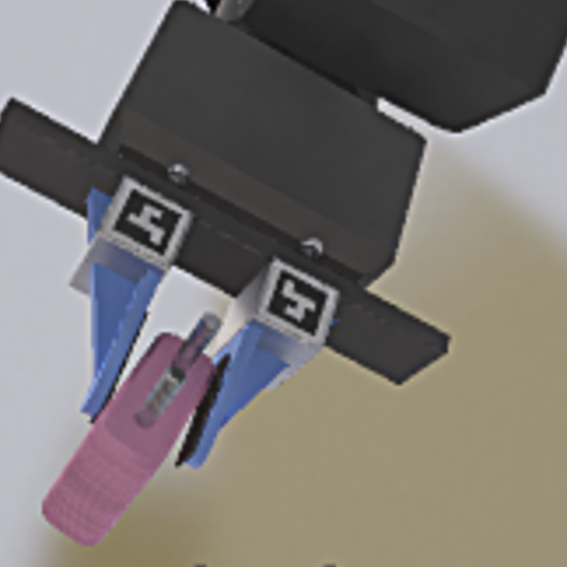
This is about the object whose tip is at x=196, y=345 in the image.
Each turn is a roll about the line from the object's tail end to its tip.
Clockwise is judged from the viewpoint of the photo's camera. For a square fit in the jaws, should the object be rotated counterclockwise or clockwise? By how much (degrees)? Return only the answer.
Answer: 11° counterclockwise

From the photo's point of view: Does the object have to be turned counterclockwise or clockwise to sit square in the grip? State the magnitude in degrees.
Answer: 11° counterclockwise

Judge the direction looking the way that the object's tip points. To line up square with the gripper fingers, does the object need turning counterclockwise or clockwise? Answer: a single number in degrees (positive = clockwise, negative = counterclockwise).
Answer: 11

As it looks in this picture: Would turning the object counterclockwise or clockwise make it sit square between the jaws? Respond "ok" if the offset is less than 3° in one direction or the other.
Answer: counterclockwise
